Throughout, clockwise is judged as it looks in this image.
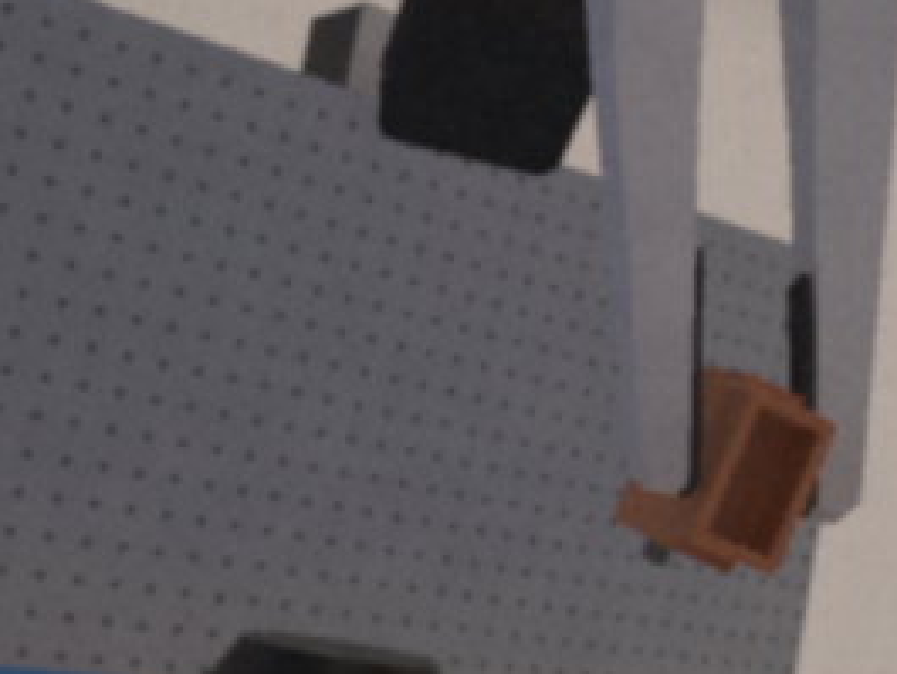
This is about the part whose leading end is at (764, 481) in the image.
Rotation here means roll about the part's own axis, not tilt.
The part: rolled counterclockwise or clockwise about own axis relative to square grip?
Clockwise
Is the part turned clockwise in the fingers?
Yes
